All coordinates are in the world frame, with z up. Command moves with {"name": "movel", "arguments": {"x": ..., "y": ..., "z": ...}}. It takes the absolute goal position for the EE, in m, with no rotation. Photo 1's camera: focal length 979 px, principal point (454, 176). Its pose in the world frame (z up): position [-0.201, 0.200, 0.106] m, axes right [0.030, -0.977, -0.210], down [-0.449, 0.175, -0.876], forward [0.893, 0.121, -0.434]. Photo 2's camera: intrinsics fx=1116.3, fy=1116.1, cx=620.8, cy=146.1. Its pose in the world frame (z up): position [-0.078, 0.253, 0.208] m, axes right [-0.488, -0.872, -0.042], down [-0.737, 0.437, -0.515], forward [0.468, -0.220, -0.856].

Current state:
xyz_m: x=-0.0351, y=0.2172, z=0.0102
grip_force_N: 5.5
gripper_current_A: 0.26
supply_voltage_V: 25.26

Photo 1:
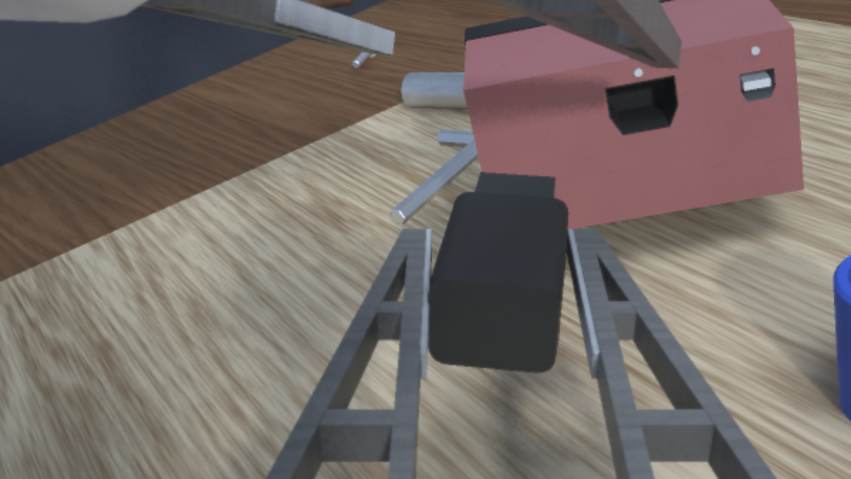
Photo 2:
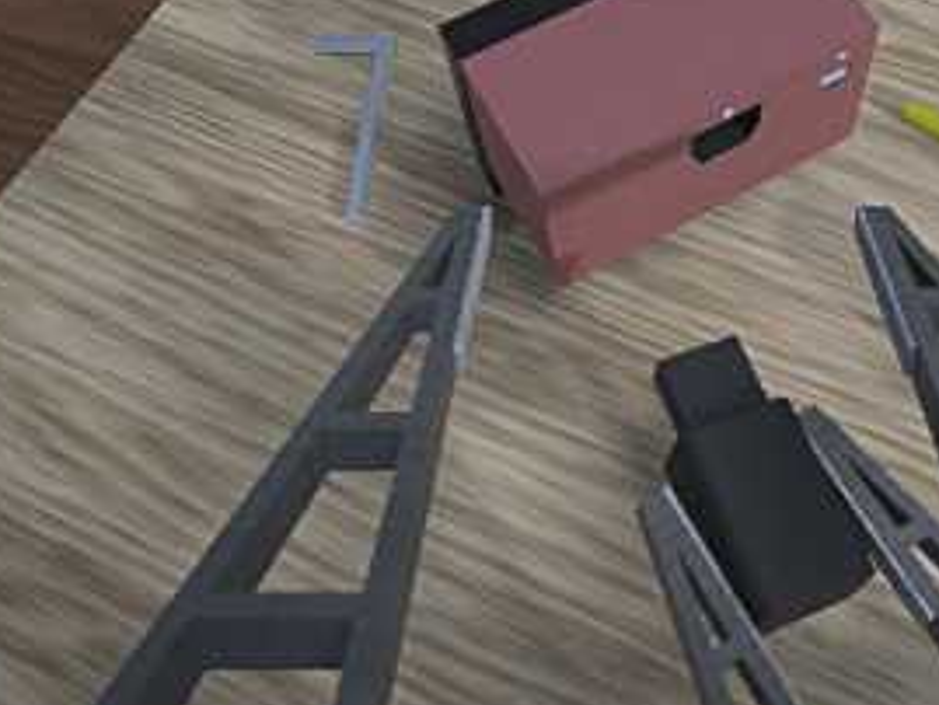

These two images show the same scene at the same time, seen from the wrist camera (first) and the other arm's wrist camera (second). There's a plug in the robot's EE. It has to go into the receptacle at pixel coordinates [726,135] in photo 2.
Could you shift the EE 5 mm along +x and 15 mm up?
{"name": "movel", "arguments": {"x": -0.0301, "y": 0.2172, "z": 0.0252}}
